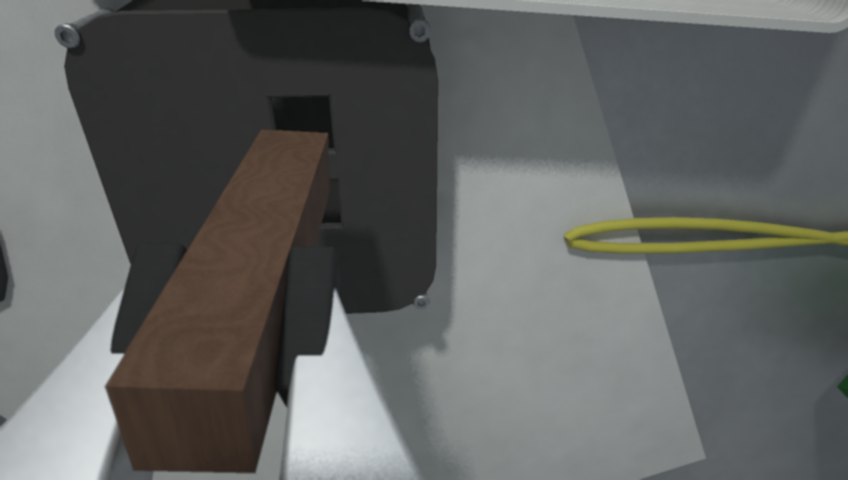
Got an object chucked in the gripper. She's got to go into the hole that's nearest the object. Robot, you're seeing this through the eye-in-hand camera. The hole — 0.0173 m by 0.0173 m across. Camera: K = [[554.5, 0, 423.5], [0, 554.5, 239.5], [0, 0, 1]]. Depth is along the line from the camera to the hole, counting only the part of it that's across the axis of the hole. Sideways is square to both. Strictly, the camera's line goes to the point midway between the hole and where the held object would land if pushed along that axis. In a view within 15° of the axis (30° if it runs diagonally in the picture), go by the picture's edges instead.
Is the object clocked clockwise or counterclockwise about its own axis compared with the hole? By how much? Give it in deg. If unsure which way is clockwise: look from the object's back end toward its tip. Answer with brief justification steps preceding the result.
Across its tip, its midline runs from (264, 160) to (328, 163)
Matched to the hole, that would run from (264, 162) to (328, 161)
So it's rolled about 4° clockwise
Final answer: clockwise, 4°
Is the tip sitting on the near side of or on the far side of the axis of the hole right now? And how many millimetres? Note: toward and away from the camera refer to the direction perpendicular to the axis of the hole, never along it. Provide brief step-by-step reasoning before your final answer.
Tip at (296, 161), hole at (302, 126)
Gap along the axis ≈ 27.9 mm
Pushed straight in, it lands at (309, 122)
Its miss has a component of 5.3 px to the near side
Scale that way ≈ 3.11 px/mm
Offset = 5.3 / 3.11 = 1.7 mm
Final answer: near side, 1.7 mm
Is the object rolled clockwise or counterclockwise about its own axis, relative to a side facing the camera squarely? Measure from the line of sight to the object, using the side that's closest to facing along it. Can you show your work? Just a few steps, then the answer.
Across its tip, its midline runs from (264, 160) to (328, 163)
Square to the camera, that would run from (265, 148) to (326, 174)
So it's rolled about 23° counterclockwise
Final answer: counterclockwise
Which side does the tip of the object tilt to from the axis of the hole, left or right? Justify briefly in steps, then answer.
Tip at (296, 161)
50 mm back along its center line: (249, 277)
If it were straight, that would be at (259, 277)
The difference has a component of 10.3 px left
At about 5.72 px/mm, that's 10.3 / 5.72 = 1.8 mm
Its back end leans asin(1.8 / 50) = 2° that way, so its tip points right
Final answer: right
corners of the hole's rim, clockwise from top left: (269, 98), (328, 97), (334, 151), (277, 153)
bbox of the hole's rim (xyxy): [269, 97, 334, 153]
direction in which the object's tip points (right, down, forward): [-0.02, -0.54, 0.84]
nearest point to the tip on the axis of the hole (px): (289, 165)
